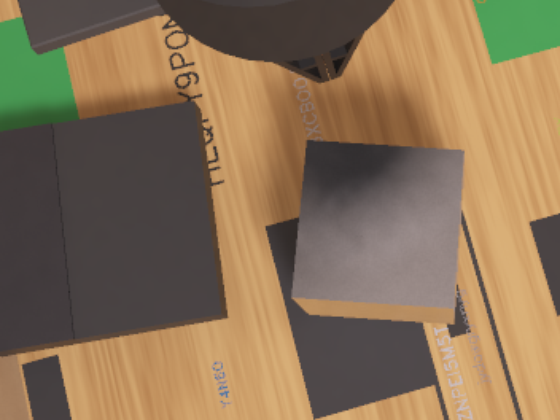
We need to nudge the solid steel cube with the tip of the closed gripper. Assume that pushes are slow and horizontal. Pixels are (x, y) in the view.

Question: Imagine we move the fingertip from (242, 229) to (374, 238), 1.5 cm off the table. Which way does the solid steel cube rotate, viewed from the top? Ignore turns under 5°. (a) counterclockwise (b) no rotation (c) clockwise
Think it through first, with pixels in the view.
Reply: In the view, it goes mostly right.
The center of mass is at (383, 235). Projected to the push's height, it's at (384, 239).
The push's line passes through the center of mass.
Pushing right, through the center of mass, slides it with almost no turn.
Answer: b
